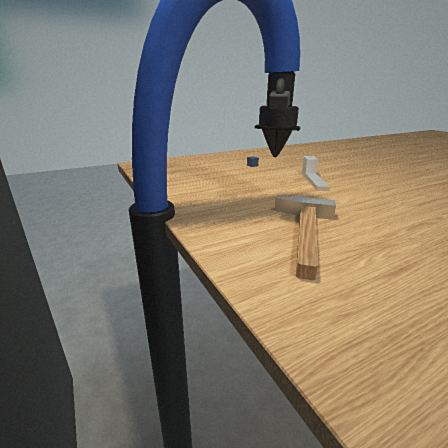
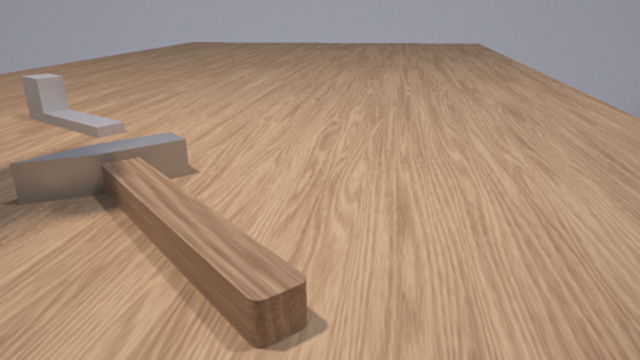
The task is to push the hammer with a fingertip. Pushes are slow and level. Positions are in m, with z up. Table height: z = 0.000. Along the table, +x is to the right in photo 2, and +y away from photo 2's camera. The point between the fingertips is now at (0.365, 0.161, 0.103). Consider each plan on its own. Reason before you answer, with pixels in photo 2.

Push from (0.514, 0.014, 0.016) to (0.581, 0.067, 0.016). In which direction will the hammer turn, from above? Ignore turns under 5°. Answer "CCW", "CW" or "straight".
Center of mass: (126, 169)
Path: (101, 276) to (266, 224)
Looking along the push, its line passes 0.149 m right of the center of mass.
Pushing on the right turns it counterclockwise.
Answer: CCW

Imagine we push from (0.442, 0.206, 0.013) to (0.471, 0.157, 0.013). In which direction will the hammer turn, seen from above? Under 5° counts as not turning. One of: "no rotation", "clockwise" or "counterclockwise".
Center of mass: (126, 169)
Path: (118, 155) to (129, 175)
Looking along the push, its line passes 0.001 m left of the center of mass.
That leaves almost no lever to turn it.
Answer: no rotation

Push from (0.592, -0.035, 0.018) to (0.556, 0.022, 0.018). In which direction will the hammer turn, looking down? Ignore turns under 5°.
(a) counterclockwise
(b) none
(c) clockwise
Center of mass: (126, 169)
Path: (266, 346) to (200, 262)
The line of the push goes through the center of mass.
That leaves almost no lever to turn it.
Answer: b

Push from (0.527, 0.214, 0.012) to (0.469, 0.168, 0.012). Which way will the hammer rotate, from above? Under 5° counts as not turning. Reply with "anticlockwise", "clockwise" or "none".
Center of mass: (126, 169)
Path: (221, 153) to (132, 171)
The line of the push goes through the center of mass.
That leaves almost no lever to turn it.
Answer: none

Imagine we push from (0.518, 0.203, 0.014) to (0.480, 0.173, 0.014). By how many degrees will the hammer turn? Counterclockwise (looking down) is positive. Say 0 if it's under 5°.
Center of mass: (126, 169)
Path: (207, 154) to (149, 166)
Looking along the push, its line passes 0.002 m left of the center of mass.
That leaves almost no lever to turn it.
Answer: 0

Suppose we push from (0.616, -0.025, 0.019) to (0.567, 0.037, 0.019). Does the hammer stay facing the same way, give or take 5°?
Center of mass: (126, 169)
Path: (333, 325) to (229, 244)
Looking along the push, its line passes 0.001 m right of the center of mass.
That leaves almost no lever to turn it.
Answer: Yes

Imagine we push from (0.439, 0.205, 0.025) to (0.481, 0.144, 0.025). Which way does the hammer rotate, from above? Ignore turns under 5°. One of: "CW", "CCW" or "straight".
Center of mass: (126, 169)
Path: (110, 141) to (134, 164)
Looking along the push, its line passes 0.001 m left of the center of mass.
That leaves almost no lever to turn it.
Answer: straight
